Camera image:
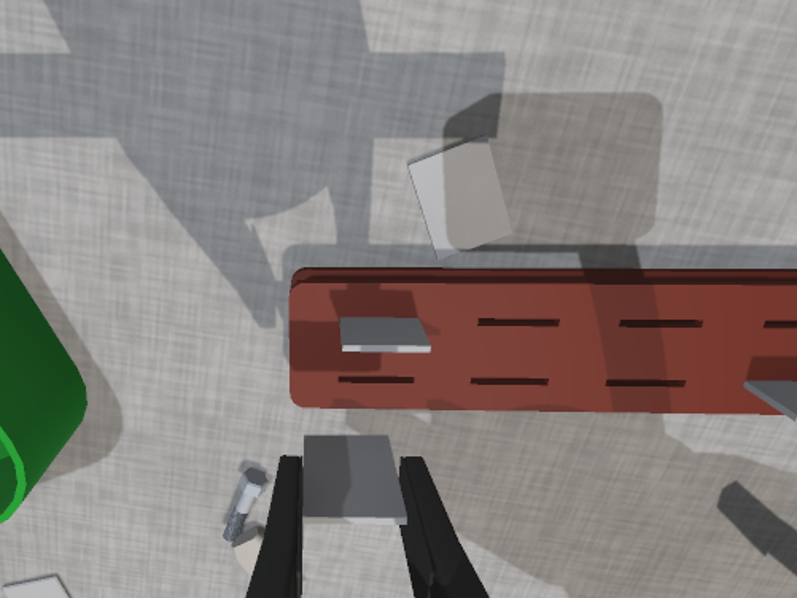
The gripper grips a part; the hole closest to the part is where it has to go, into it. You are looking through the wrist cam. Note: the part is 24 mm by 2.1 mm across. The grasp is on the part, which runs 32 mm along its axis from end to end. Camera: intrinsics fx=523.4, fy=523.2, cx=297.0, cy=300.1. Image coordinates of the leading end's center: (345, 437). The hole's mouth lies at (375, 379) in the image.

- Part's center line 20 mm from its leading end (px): (350, 485)
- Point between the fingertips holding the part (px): (350, 484)
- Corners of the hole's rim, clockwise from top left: (337, 375), (414, 376), (413, 383), (337, 382)
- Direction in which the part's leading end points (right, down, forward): [0.02, -0.35, 0.93]
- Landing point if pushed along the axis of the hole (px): (342, 396)
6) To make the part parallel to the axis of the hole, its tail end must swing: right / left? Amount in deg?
Left, 1°
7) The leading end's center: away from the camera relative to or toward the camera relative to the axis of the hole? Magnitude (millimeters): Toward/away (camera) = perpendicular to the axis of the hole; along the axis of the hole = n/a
Away, 5 mm
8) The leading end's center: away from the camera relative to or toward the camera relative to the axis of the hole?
Away
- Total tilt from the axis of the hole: 1°
